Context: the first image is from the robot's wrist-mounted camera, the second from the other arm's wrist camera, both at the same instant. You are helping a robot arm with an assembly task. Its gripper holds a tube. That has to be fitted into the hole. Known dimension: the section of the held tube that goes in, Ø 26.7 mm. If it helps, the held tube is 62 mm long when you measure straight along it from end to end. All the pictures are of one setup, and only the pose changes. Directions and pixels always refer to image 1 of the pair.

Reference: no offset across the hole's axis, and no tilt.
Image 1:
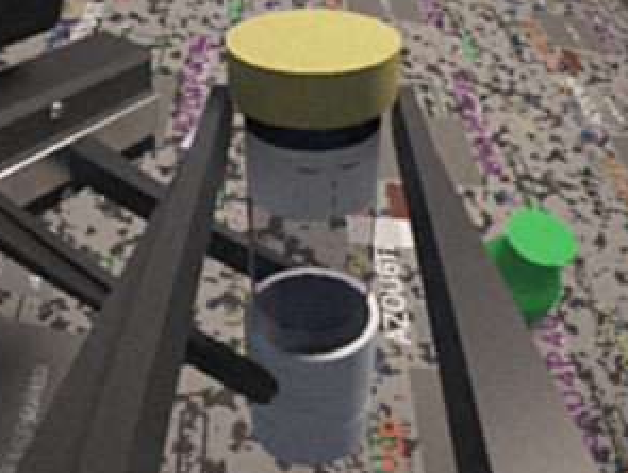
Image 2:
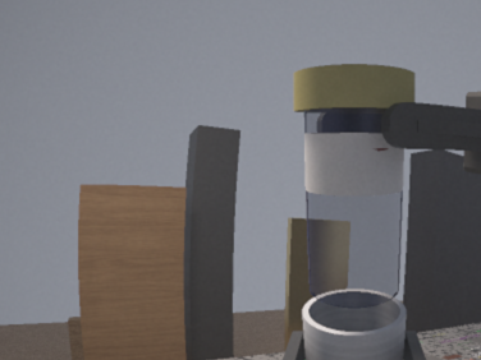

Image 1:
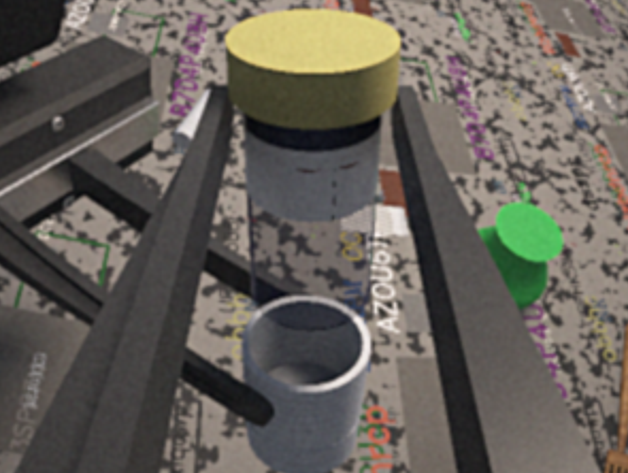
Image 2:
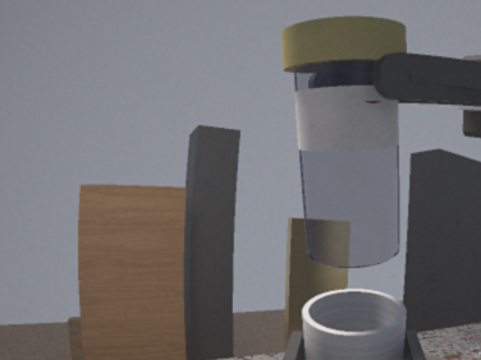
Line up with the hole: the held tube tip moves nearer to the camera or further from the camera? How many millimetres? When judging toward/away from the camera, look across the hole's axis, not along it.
further, 0.1 mm

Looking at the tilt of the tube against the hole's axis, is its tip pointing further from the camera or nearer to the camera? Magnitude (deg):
nearer, 4 degrees

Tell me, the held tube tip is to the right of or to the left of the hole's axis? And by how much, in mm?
right, 0.6 mm
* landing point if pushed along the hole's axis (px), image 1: (308, 341)
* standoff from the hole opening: 18.2 mm

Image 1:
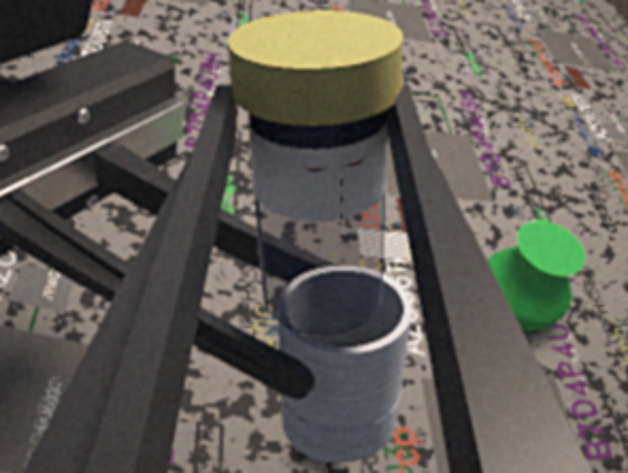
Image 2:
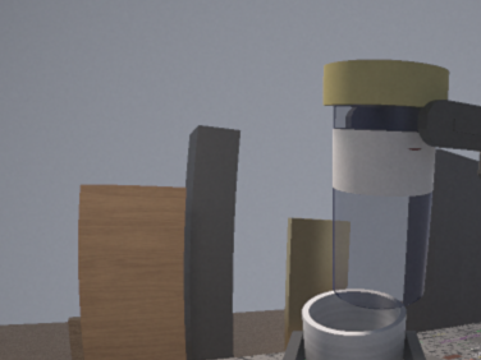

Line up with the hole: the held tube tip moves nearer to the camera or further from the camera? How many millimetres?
further, 5.1 mm

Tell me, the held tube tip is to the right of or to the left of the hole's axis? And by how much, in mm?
left, 5.2 mm
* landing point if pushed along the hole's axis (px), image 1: (322, 319)
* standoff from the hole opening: 7.3 mm

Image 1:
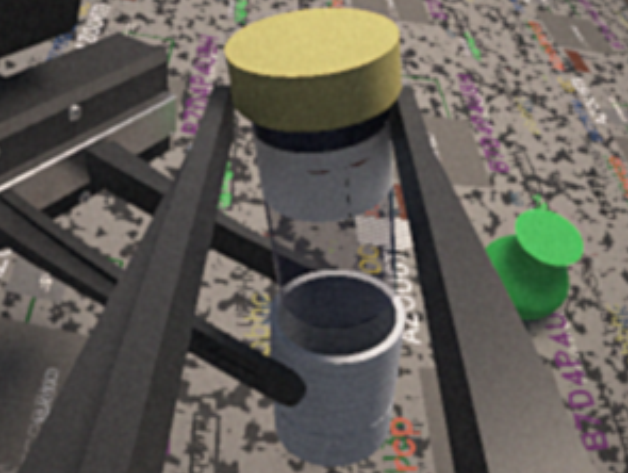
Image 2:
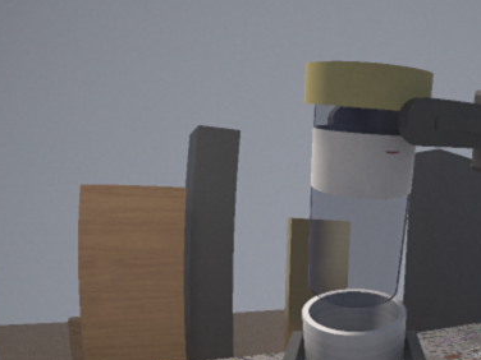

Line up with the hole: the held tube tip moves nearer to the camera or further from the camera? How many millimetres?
nearer, 0.4 mm

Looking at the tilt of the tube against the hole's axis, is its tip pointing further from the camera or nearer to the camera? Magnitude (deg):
further, 1 degree

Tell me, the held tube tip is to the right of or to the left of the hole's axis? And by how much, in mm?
right, 0.1 mm
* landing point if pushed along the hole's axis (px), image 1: (337, 312)
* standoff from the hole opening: 7.4 mm

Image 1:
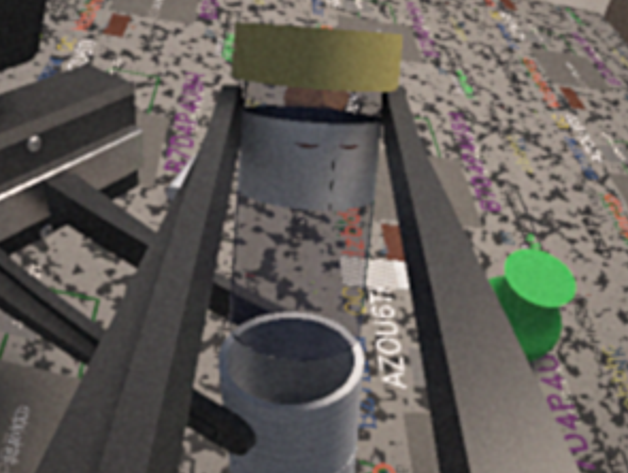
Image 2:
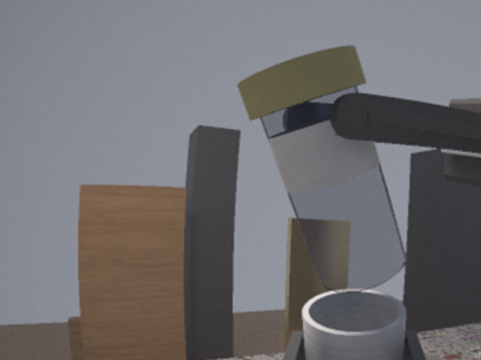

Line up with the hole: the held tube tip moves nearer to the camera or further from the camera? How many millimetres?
further, 4.0 mm

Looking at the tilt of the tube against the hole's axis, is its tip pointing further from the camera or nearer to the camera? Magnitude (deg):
nearer, 17 degrees

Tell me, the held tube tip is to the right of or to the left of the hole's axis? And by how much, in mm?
right, 0.8 mm
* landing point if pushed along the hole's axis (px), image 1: (294, 371)
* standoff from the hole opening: 11.5 mm

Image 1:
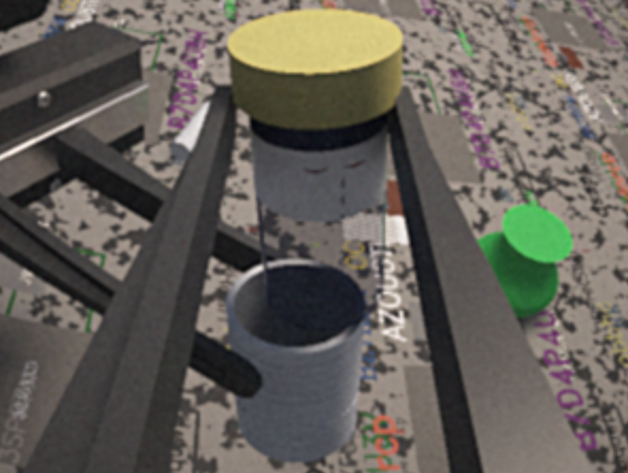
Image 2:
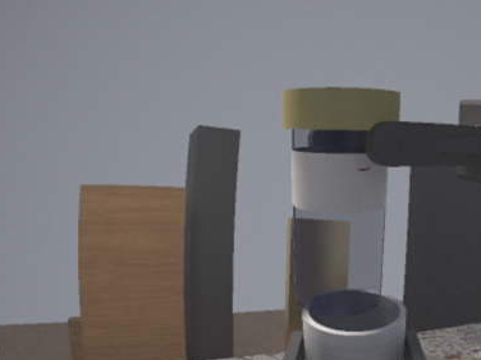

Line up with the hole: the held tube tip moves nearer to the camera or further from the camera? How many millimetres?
nearer, 1.9 mm

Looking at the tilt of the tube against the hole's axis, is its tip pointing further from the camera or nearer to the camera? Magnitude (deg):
0 degrees

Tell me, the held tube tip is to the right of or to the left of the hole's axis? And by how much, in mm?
right, 6.5 mm
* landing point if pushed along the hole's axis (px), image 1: (324, 297)
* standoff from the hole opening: 1.7 mm
